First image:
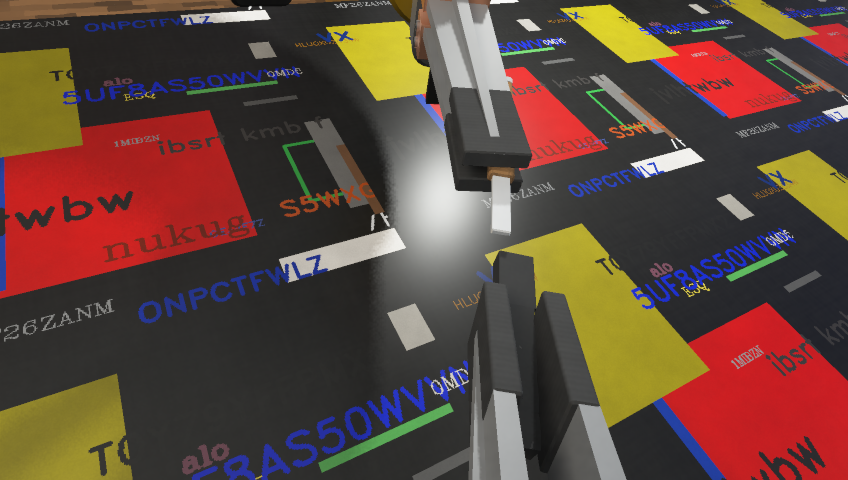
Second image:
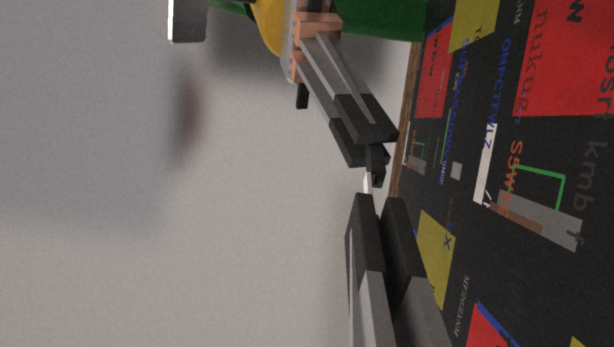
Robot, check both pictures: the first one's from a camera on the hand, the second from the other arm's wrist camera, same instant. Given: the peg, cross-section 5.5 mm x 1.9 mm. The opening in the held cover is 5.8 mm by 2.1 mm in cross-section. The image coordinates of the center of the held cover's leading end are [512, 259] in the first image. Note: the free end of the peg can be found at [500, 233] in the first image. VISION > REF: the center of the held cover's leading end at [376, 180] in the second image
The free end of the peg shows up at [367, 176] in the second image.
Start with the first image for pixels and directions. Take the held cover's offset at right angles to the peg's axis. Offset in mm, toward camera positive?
-6.9 mm
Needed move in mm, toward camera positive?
6.9 mm
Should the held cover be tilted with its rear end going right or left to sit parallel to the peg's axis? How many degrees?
0 deg
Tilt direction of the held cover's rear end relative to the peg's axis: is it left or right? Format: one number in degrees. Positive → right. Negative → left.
0
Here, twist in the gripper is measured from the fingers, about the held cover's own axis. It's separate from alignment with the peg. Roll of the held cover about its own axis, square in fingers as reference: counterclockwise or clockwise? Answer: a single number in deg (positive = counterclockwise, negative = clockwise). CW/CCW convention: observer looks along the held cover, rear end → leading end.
-3
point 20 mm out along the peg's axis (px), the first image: [500, 290]
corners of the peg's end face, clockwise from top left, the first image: [491, 229], [511, 232], [509, 236], [490, 233]
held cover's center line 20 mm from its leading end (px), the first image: [514, 318]
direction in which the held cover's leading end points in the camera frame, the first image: [0.10, -0.74, 0.67]
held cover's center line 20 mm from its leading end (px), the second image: [373, 151]
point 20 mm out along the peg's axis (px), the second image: [364, 146]
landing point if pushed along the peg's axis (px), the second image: [377, 186]
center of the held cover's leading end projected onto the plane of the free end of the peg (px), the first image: [512, 249]
